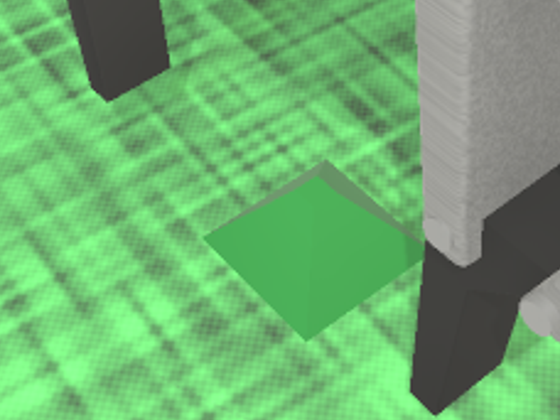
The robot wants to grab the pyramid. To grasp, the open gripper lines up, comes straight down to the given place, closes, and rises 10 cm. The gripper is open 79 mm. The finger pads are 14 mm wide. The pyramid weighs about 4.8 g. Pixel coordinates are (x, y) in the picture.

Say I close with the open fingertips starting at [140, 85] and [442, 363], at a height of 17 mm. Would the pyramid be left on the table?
Yes
